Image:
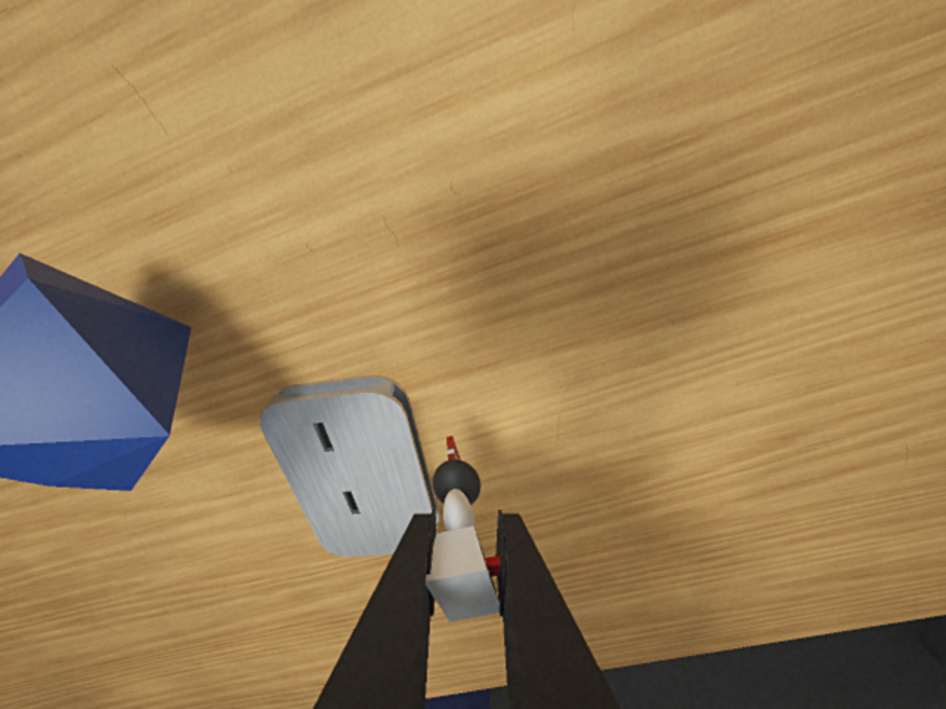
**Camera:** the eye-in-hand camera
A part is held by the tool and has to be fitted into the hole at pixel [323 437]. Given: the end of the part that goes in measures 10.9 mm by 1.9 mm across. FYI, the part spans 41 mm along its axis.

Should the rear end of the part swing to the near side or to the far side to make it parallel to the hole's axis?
Near side

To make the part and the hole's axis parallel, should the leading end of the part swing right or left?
Right

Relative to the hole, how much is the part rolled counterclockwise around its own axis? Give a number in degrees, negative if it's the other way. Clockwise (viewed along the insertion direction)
+4

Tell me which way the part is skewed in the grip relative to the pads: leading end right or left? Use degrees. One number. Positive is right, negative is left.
-5

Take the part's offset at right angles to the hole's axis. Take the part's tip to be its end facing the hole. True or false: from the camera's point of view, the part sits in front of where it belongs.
True

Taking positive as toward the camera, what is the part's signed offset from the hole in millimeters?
+18.8 mm

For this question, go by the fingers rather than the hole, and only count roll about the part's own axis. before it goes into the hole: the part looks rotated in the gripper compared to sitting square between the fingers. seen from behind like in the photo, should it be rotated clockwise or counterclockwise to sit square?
clockwise

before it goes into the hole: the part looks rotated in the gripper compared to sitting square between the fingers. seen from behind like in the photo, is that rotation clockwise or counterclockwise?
counterclockwise

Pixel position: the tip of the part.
[453, 447]

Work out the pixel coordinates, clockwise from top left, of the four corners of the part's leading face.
[446, 436], [452, 435], [460, 457], [454, 459]

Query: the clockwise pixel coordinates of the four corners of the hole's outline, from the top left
[312, 423], [322, 422], [334, 451], [324, 452]

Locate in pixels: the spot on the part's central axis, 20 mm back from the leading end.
[458, 509]

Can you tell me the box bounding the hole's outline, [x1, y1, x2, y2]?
[312, 422, 334, 452]

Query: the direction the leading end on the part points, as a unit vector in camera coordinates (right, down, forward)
[-0.09, -0.60, 0.79]

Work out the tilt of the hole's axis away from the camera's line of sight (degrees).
45 deg

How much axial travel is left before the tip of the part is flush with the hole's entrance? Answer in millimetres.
12.1 mm

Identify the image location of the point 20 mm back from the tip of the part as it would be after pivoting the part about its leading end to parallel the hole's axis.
[451, 503]

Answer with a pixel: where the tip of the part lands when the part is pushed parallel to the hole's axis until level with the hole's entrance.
[454, 421]

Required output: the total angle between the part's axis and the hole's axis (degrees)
9 deg
